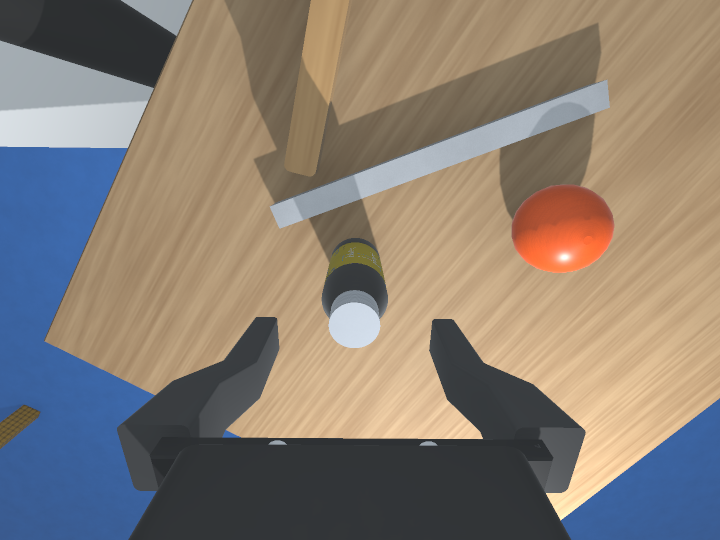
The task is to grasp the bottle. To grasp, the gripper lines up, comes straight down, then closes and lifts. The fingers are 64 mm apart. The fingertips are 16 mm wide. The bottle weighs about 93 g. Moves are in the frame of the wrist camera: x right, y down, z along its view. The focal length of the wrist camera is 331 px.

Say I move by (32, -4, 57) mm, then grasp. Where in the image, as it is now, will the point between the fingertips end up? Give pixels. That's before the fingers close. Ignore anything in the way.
(411, 309)

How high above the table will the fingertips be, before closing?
92 mm

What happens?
A finger hits the bottle on the way in.
